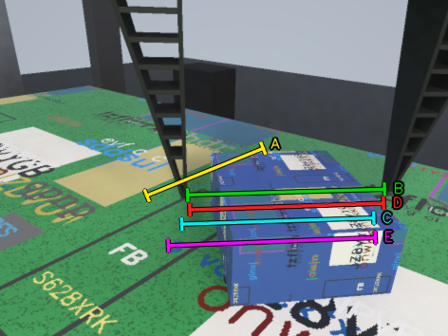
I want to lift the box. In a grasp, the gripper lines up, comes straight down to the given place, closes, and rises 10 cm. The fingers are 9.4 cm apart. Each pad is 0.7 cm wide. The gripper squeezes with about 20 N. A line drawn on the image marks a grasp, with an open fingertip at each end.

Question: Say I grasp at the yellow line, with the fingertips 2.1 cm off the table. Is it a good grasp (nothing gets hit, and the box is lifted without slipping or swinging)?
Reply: No.
